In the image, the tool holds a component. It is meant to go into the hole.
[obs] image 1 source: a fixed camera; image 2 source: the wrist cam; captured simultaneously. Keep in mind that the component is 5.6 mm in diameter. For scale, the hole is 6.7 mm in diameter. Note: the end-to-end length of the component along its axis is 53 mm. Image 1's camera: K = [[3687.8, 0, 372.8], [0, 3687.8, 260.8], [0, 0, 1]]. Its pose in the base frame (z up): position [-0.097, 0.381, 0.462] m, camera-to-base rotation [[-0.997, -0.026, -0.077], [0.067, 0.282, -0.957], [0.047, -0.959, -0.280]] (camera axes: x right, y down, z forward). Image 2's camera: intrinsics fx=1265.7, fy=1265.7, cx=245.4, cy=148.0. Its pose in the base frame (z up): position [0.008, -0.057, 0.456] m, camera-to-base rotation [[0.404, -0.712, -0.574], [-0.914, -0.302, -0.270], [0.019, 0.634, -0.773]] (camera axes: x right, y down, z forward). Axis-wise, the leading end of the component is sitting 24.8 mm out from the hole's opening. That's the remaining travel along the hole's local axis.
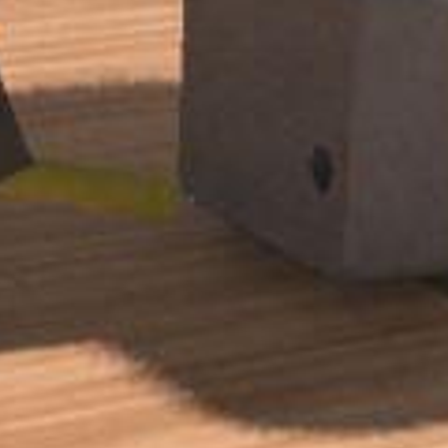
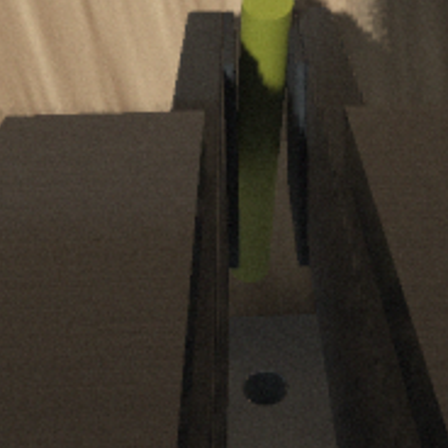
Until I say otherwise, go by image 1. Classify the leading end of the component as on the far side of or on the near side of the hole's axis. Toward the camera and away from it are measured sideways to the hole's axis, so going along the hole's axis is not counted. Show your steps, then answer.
Image 1: tip at [168, 199], hole at [320, 168]
Image 2: tip at [249, 265], hole at [265, 387]
Let g be the gap along the axis, d the offset away from image 1's camera, and s the offset downward in image 1
s ≈ 2.2 mm
In image 1 it looks 21.3 mm out along the axis: 0.89 g + 0.46 d = 21.3
In image 2 it looks -2.0 mm across the axis (right is positive): 0.95 d - 0.31 s = -2.0
Solving: g = 24.6 mm, d = -1.4 mm
Answer: near side
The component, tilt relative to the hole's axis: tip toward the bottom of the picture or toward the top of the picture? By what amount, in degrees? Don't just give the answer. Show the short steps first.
Tip at [168, 199]
20 mm back along its center line: [36, 178]
If it were straight, that would be at [35, 211]
The difference has a component of 33.2 px toward the top of the picture
At about 7.38 px/mm, that's 33.2 / 7.38 = 4.5 mm
Its rear end leans asin(4.5 / 20) = 13° that way, so its tip points toward the bottom of the picture
Answer: 13° down
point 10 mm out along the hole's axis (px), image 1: [257, 174]
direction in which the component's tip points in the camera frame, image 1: [0.87, 0.13, 0.48]
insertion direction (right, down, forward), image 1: [0.87, -0.10, 0.47]
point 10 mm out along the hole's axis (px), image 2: [264, 343]
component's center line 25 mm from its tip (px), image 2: [256, 159]
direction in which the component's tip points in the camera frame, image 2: [-0.03, 0.61, 0.79]
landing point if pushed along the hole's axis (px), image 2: [252, 379]
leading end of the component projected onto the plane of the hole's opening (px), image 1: [326, 183]
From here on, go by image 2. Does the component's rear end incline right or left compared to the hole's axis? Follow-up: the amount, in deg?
3° right
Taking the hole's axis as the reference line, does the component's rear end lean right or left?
right
